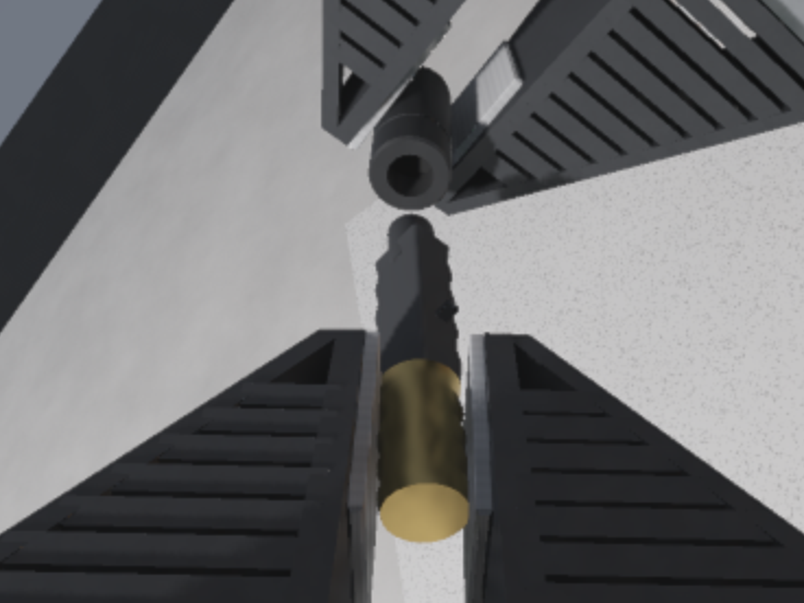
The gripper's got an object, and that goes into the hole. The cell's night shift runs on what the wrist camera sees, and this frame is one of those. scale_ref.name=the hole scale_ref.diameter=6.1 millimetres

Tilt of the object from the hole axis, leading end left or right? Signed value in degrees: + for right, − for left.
-3
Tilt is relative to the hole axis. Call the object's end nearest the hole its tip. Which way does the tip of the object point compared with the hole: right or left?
Left
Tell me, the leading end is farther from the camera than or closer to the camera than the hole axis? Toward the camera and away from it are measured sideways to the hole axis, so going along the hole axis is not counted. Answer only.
farther
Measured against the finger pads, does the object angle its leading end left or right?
left
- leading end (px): (410, 233)
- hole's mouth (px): (410, 176)
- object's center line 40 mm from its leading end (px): (423, 473)
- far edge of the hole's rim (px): (409, 196)
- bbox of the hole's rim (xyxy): [386, 154, 433, 196]
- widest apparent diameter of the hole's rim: 47 px
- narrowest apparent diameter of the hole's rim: 42 px
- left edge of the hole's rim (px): (386, 174)
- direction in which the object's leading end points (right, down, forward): [-0.06, -0.64, 0.77]
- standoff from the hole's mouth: 9 mm
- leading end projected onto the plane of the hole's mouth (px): (412, 195)
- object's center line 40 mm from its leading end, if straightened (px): (398, 474)
